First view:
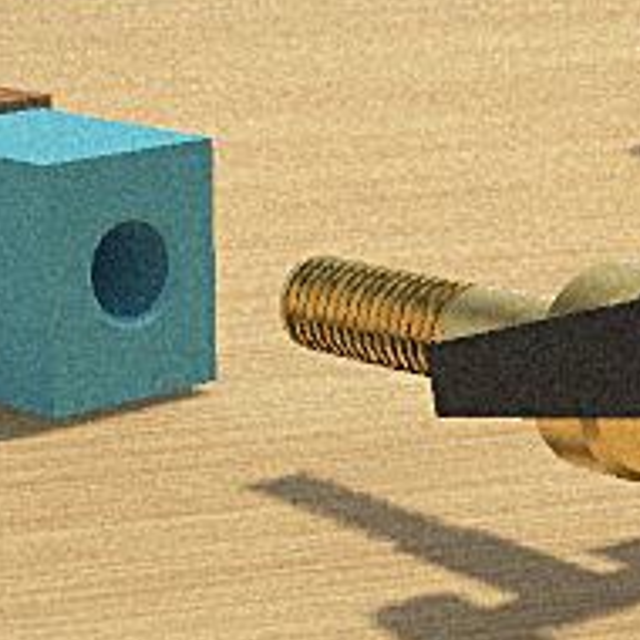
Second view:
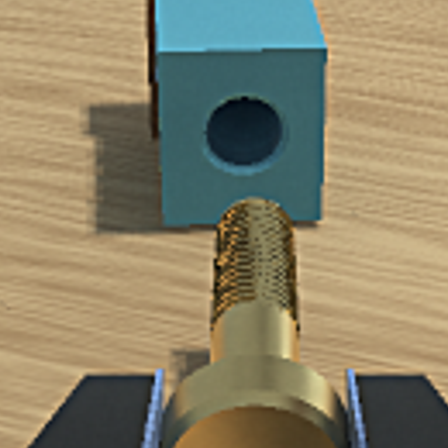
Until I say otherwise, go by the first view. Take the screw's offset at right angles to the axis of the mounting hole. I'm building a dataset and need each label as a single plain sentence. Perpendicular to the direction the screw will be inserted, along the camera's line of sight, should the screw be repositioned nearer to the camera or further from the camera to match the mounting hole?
It should be repositioned further from the camera.
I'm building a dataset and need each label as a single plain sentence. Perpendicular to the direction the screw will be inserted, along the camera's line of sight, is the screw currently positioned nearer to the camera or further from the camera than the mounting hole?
It is positioned nearer to the camera.
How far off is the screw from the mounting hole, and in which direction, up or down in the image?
1.1 mm up
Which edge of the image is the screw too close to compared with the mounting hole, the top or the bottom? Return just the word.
top
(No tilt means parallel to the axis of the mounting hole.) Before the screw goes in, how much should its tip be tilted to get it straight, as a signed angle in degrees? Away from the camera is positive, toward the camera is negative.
-5°
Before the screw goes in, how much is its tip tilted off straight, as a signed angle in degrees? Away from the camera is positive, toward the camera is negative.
+5°
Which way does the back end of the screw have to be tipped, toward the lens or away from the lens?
Away from the lens
